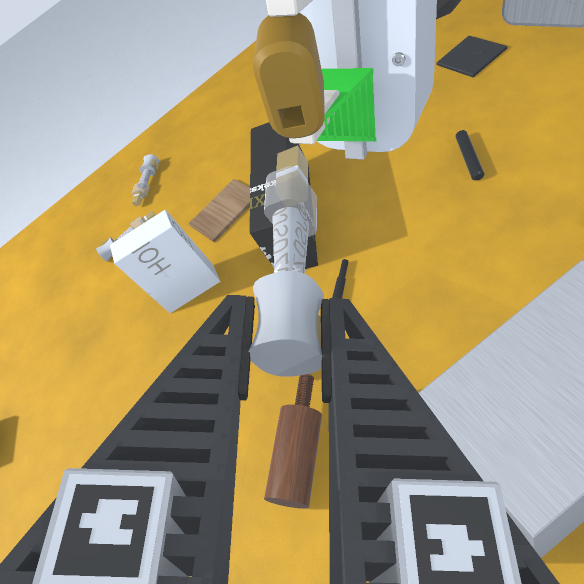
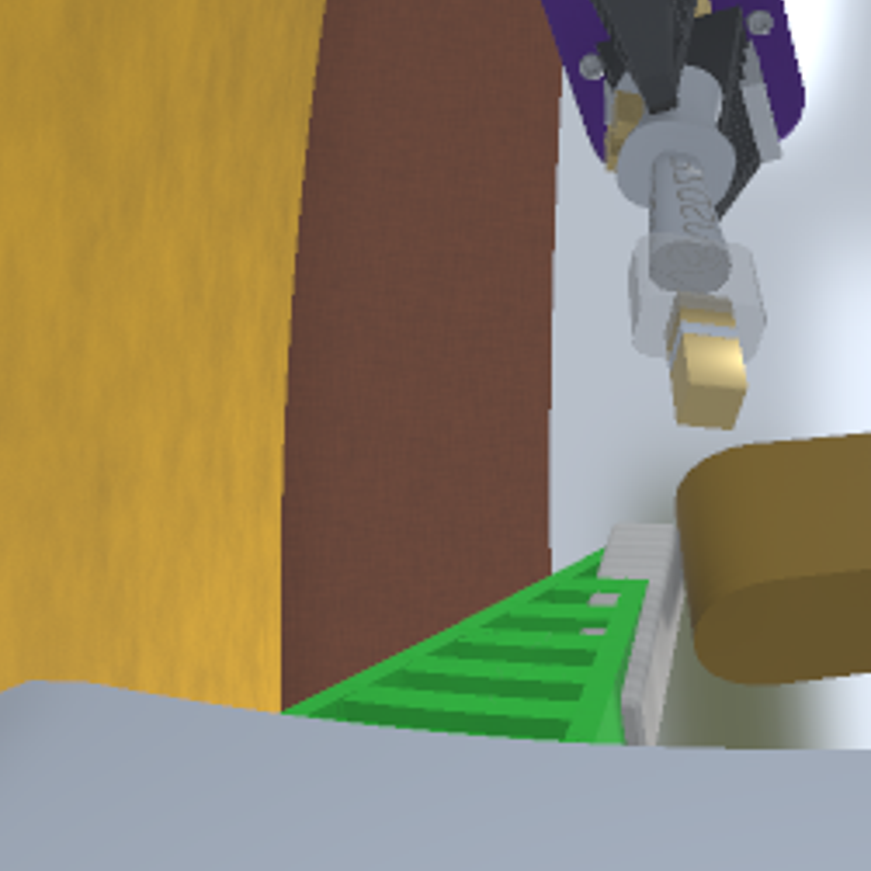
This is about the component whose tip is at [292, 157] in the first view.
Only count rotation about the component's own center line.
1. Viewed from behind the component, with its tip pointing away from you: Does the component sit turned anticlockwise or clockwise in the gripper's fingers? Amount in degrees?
anticlockwise, 29°

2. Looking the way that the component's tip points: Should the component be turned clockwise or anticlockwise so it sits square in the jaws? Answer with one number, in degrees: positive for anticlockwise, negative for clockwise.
-29

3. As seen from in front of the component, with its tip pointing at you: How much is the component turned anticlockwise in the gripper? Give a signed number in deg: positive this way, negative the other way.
-29
